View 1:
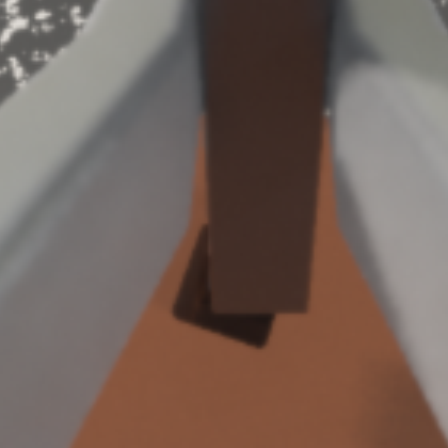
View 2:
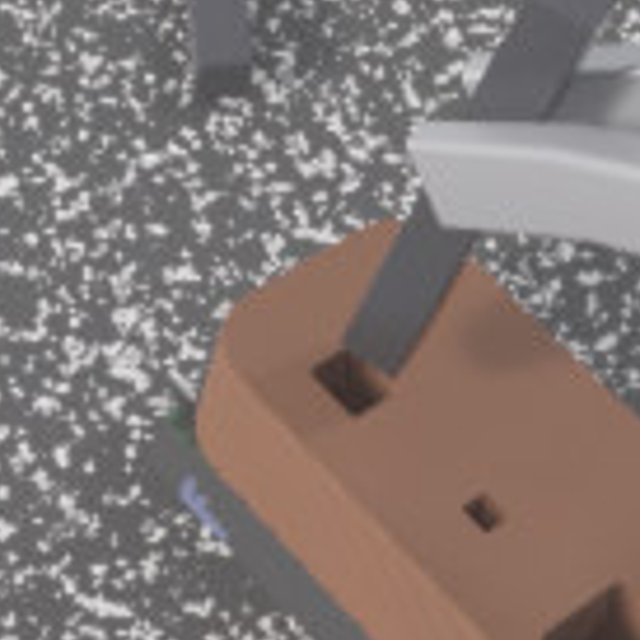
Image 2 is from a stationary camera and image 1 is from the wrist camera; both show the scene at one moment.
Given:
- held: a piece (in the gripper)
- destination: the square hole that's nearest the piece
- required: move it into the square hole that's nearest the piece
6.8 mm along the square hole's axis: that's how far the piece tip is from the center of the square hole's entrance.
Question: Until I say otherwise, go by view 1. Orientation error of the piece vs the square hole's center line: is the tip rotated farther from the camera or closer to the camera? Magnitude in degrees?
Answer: 6 degrees farther
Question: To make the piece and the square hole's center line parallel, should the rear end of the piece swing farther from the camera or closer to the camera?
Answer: farther
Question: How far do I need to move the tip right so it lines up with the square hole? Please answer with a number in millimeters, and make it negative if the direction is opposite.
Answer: -3
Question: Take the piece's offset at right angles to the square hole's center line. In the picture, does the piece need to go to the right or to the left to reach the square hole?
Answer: It needs to go to the left.
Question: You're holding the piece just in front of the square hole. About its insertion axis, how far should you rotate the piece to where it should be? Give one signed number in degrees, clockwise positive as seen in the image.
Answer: +18°
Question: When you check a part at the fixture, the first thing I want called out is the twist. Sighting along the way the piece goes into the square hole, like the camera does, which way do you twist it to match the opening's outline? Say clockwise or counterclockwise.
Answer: clockwise
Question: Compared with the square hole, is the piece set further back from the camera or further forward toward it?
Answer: Further forward
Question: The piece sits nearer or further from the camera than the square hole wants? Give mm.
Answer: Nearer, 1 mm.
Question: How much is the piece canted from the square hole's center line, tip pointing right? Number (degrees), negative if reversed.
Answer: 1
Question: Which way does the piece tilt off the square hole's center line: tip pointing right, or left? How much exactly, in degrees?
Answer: 1 degree right
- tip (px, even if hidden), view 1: [260, 263]
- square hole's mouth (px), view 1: [233, 284]
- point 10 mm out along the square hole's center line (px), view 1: [236, 236]
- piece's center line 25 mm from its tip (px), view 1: [262, 159]
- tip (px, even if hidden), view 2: [380, 342]
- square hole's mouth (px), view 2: [355, 379]
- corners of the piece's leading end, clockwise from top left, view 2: [370, 306], [419, 340], [391, 379], [341, 344]
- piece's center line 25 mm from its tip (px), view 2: [435, 243]
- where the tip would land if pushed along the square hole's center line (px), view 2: [370, 371]
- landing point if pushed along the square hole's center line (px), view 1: [257, 295]
